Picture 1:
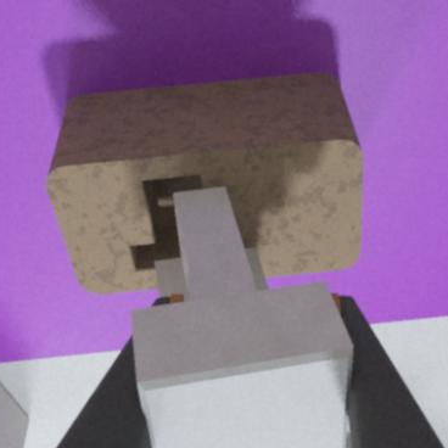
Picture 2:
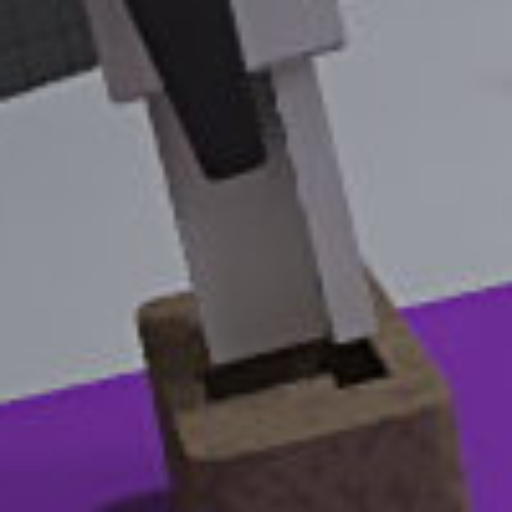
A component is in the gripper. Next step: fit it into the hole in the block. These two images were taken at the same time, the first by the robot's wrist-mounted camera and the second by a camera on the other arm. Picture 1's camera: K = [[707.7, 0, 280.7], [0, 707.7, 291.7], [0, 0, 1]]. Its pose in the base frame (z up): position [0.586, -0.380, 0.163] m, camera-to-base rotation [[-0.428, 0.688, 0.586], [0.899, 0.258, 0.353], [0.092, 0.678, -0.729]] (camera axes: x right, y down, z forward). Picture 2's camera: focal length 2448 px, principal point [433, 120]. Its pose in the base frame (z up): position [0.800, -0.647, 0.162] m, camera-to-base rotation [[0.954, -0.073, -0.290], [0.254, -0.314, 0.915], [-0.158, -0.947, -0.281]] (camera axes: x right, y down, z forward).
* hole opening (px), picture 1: [179, 224]
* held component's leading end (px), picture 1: [203, 234]
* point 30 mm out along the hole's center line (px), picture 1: [178, 318]
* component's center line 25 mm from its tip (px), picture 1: [220, 306]
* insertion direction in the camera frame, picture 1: [-0.09, -0.68, 0.73]
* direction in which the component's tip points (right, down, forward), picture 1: [-0.22, -0.63, 0.75]
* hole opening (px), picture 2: [288, 366]
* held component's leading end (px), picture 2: [289, 335]
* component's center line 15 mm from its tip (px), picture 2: [265, 235]
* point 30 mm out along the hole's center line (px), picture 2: [250, 165]
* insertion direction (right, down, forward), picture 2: [0.16, 0.95, 0.28]
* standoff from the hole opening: 2.5 mm
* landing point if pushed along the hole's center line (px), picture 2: [292, 351]
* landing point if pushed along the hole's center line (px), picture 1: [203, 227]
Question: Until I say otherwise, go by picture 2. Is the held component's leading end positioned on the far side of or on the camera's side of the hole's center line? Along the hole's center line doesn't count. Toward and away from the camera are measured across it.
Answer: far side
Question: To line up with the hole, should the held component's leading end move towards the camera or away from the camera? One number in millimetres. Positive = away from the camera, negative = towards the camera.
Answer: -5.2
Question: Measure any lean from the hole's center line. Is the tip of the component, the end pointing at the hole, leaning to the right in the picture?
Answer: Yes
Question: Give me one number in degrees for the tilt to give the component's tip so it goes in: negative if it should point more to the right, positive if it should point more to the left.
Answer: +3°
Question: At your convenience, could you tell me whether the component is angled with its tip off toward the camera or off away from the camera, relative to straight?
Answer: Toward
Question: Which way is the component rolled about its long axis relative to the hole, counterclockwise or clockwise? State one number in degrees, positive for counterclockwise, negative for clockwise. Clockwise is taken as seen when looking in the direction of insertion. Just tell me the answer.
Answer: -3
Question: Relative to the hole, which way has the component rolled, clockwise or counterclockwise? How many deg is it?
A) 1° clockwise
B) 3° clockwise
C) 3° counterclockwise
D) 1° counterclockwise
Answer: B
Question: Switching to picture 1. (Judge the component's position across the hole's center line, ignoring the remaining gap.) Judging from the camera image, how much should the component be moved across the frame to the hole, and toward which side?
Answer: 5.3 mm toward the left
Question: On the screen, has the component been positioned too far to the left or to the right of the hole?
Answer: It has been positioned too far to the right.
